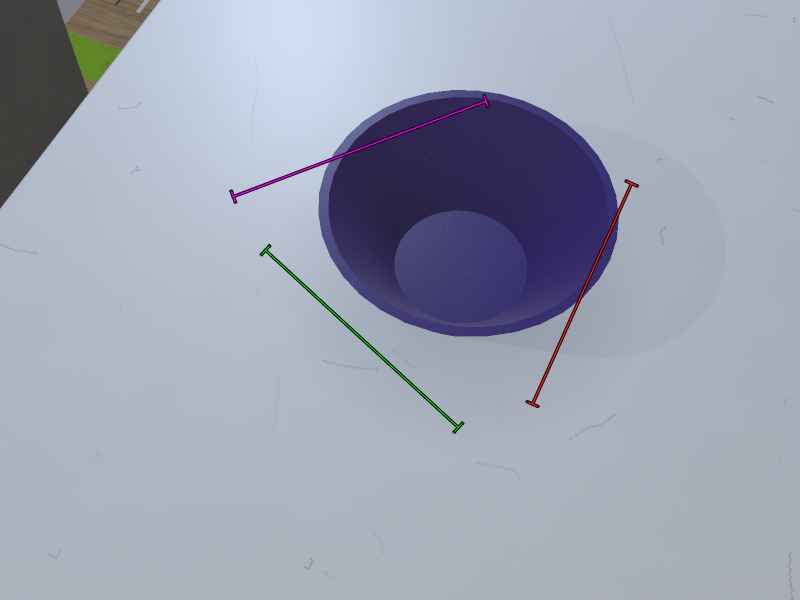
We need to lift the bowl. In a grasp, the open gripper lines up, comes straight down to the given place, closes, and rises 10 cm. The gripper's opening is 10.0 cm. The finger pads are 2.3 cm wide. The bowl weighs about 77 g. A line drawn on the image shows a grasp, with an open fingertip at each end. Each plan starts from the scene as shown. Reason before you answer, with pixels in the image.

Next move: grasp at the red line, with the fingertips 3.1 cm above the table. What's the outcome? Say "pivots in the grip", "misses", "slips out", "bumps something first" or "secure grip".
Open fingertips: (532, 404) and (631, 183)
Way in: clear.
The fingers overlap it by 1.3 cm from their tips.
They meet a corner or a slope.
That's too steep for friction to hold.
Answer: slips out

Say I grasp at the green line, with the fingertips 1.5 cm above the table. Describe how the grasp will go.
Open fingertips: (265, 250) and (458, 427)
Way in: clear.
The fingers overlap it by 2.9 cm from their tips.
They meet a corner or a slope.
That's too steep for friction to hold.
Answer: It slips out as the fingers close.
